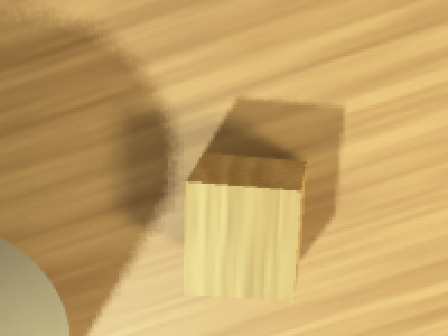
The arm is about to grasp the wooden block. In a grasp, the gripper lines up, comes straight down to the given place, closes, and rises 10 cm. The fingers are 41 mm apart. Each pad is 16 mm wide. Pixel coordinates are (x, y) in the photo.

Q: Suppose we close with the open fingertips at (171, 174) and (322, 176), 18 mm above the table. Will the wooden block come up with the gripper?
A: Yes
